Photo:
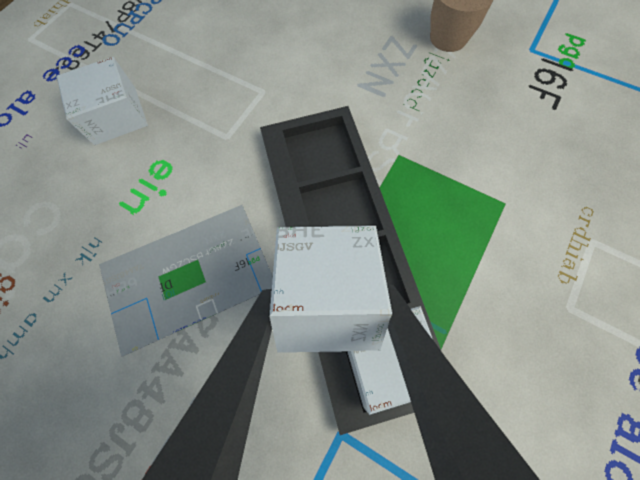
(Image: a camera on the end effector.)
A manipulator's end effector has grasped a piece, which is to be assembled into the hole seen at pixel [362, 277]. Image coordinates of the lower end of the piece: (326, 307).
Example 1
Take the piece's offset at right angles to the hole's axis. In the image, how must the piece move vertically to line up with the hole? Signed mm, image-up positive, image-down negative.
+22.0 mm

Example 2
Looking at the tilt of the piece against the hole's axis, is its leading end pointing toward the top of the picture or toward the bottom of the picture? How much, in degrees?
21.6 degrees down

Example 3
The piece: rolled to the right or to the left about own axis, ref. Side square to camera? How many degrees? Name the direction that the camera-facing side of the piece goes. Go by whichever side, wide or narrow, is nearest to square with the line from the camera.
4.2 degrees right

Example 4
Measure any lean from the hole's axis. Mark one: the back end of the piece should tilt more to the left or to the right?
left

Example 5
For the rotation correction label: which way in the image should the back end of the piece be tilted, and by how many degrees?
Left, 1.9°

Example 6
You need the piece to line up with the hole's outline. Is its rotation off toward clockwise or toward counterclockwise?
It's off toward clockwise.

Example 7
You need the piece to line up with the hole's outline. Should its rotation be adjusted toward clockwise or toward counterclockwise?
It should be adjusted toward counterclockwise.
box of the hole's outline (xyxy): [317, 234, 410, 323]
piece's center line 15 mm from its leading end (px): (327, 285)
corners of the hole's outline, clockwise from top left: (317, 253), (385, 234), (410, 302), (337, 323)
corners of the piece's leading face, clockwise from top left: (284, 272), (365, 271), (376, 348), (280, 351)
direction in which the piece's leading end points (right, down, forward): [-0.01, 0.67, 0.75]
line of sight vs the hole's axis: 14.9 degrees
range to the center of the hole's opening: 17.9 cm
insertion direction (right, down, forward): [0.03, 0.34, 0.94]

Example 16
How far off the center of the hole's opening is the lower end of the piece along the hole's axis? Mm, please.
Unclear when looking along the axis: about 37 to 56 mm. A side view would settle it.
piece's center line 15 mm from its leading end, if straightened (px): (326, 300)
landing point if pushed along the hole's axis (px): (327, 321)
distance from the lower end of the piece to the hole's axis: 28.6 mm
